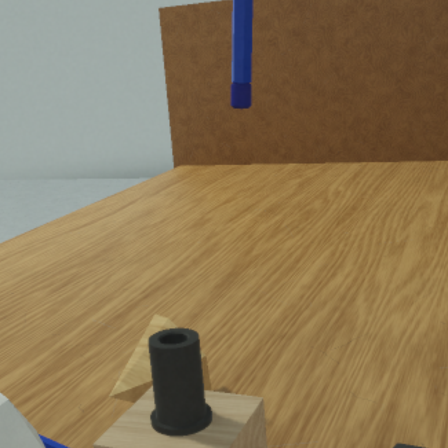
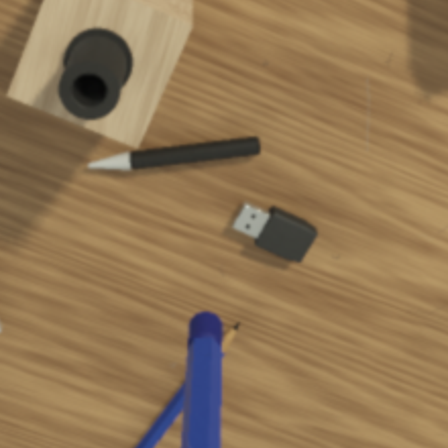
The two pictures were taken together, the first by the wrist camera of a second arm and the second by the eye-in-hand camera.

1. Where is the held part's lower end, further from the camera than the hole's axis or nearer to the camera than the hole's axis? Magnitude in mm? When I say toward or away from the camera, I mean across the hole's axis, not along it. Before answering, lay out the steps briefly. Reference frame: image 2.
Image 2: leading end at [205, 322], hole at [89, 91]
Image 1: leading end at [240, 107], hole at [173, 337]
Let g be the gap along the axis, d the offset away from image 2's camera, and s the offset to the right in image 2
s ≈ 35.6 mm
In image 2 it looks 41.6 mm out along the axis: 0.32 g + 0.93 d - 0.2 s = 41.6
In image 1 it looks 79.9 mm out along the axis: 0.92 g - 0.07 d + 0.38 s = 79.9
Solving: g = 74.2 mm, d = 26.9 mm
Answer: 26.9 mm further
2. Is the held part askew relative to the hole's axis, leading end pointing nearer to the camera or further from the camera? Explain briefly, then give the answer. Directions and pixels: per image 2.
If it were straight, the held part would be seen about 32° from end-on
It's seen about 37° from end-on
Its tail end leans 37 - 32 = 5° further from the camera, so its leading end points nearer to the camera
Answer: Nearer
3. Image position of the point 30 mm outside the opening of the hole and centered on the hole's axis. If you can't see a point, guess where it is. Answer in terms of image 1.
[165, 254]
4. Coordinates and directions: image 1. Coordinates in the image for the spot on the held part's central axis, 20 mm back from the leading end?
[241, 52]
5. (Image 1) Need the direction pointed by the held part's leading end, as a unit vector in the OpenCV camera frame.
[0.00, 0.97, 0.23]
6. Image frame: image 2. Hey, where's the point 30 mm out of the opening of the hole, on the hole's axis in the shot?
[77, 127]
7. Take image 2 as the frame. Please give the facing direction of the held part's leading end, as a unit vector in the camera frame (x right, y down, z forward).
[0.00, -0.46, 0.89]
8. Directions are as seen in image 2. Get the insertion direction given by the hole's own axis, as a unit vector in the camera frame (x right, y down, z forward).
[-0.05, -0.37, 0.93]
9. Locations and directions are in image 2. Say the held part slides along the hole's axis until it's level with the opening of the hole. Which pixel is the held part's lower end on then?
[201, 189]
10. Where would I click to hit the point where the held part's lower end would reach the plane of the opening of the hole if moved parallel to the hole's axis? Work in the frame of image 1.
[255, 298]
